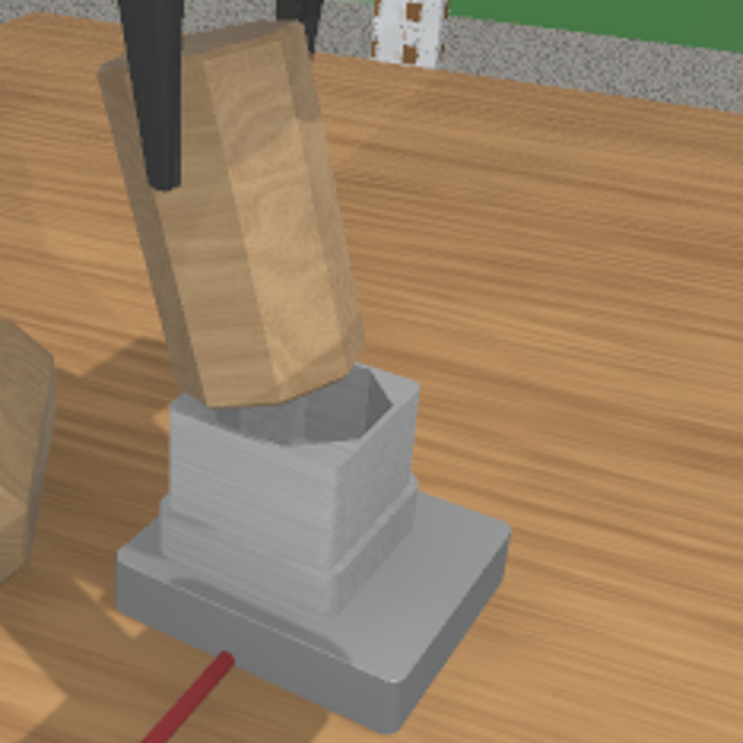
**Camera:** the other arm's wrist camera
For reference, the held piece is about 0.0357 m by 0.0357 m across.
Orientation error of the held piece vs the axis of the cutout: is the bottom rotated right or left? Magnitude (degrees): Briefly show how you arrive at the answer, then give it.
Bottom at (273, 370)
50 mm back along its center line: (217, 125)
If it were straight, that would be at (284, 129)
The difference has a component of 68.7 px left
At about 5.47 px/mm, that's 68.7 / 5.47 = 12.6 mm
Its upper end leans asin(12.6 / 50) = 15° that way, so its bottom points right
Answer: 15° right

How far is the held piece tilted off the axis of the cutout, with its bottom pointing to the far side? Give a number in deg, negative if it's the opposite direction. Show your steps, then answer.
If it were straight, the held piece would be seen about 60° from end-on
It's seen about 68° from end-on
Its upper end leans 68 - 60 = 8° to the far side, so its bottom points to the near side
Answer: -8

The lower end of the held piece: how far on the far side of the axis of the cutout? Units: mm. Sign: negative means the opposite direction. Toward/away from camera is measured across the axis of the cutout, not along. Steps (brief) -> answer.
Bottom at (273, 370), cutout at (297, 395)
Gap along the axis ≈ 6.0 mm
Pushed straight in, it lands at (271, 396)
Its miss has a component of 2.3 px to the near side
Scale that way ≈ 2.53 px/mm
Offset = 2.3 / 2.53 = 0.9 mm
Answer: -0.9
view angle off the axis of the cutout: 59°
